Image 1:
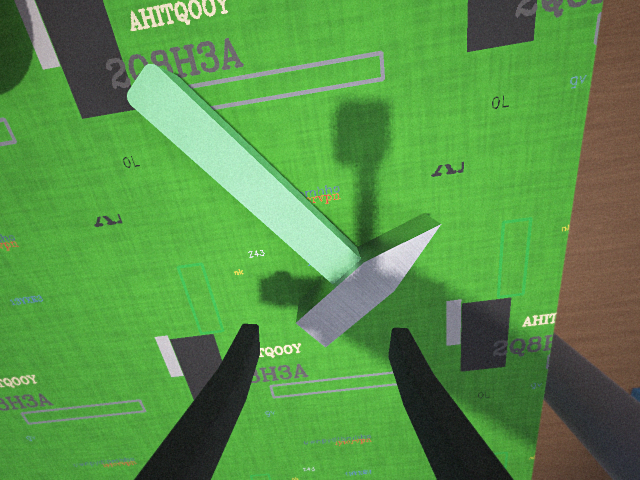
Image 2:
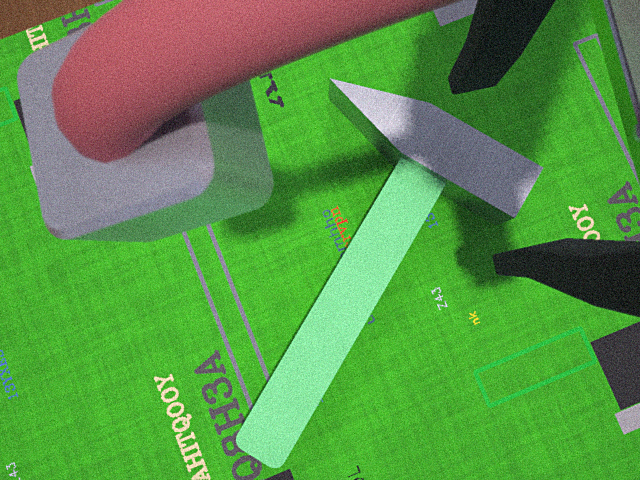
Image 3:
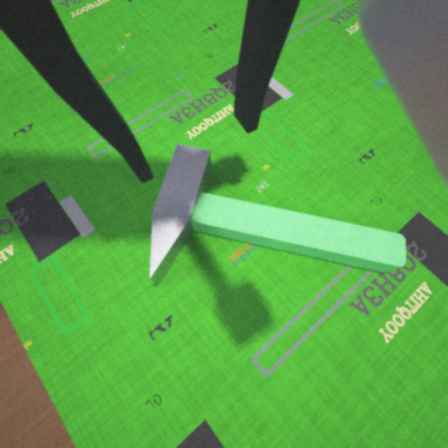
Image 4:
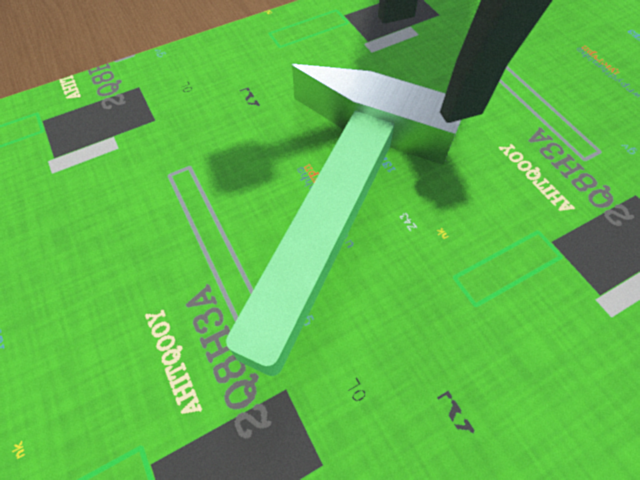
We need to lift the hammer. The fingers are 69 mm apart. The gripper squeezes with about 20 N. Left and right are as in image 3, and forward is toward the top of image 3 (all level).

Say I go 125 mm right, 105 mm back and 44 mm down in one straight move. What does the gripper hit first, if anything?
Nothing
